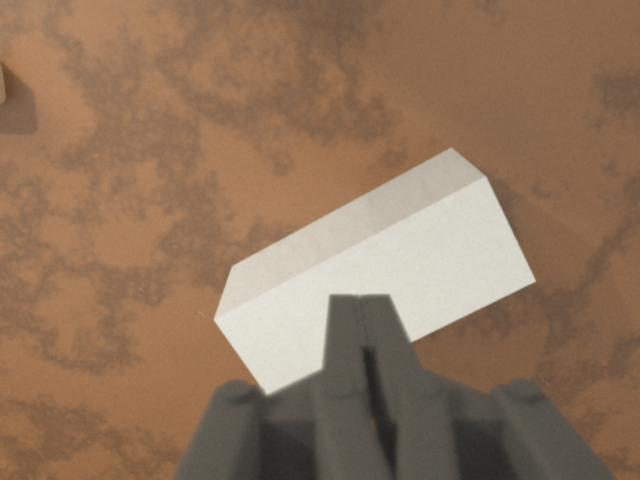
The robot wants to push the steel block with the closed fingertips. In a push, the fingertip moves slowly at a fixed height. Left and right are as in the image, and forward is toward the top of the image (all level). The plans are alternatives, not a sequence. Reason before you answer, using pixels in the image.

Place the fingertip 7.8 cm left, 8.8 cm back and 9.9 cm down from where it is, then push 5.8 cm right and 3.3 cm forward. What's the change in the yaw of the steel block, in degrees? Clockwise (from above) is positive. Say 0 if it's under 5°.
Center of mass: [367, 272]
Path: [156, 398] to [290, 330]
The line of the push goes through the center of mass.
That leaves almost no lever to turn it.
Answer: 0

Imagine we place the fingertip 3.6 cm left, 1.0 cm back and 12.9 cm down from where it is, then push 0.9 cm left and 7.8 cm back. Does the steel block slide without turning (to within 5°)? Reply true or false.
Center of mass: [367, 272]
Path: [253, 204] to [241, 360]
Looking along the push, its line passes 5.2 cm right of the center of mass.
Pushing on the right turns it counterclockwise.
Answer: false

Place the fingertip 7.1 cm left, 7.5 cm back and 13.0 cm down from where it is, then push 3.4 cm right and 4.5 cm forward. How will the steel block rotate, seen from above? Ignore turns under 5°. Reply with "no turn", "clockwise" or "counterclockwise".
Center of mass: [367, 272]
Path: [184, 335] to [252, 247]
Looking along the push, its line passes 4.4 cm left of the center of mass.
Pushing on the left turns it clockwise.
Answer: clockwise

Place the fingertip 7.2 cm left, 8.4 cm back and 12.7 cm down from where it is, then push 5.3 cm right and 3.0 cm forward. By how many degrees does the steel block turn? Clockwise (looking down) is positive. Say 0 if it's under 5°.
Center of mass: [367, 272]
Path: [182, 357] to [293, 299]
The line of the push goes through the center of mass.
That leaves almost no lever to turn it.
Answer: 0
